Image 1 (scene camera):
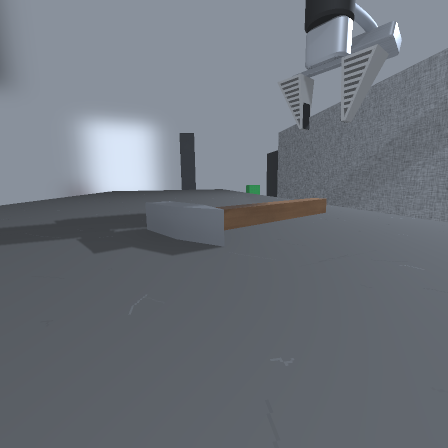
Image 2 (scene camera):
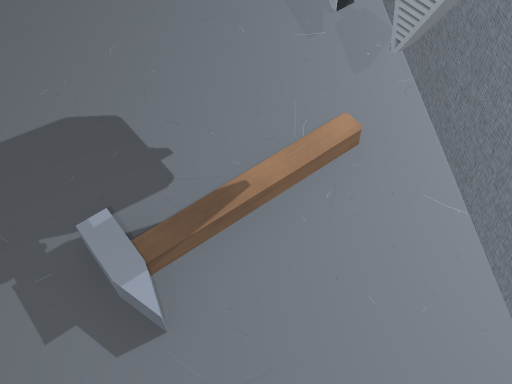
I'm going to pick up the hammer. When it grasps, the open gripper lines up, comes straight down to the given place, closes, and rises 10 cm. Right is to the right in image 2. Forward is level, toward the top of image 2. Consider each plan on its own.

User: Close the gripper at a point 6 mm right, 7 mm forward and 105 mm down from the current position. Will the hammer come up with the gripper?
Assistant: No

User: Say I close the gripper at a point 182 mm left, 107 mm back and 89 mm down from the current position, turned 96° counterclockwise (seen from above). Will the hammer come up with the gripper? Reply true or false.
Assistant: true

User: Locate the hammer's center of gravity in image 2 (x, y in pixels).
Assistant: (139, 253)
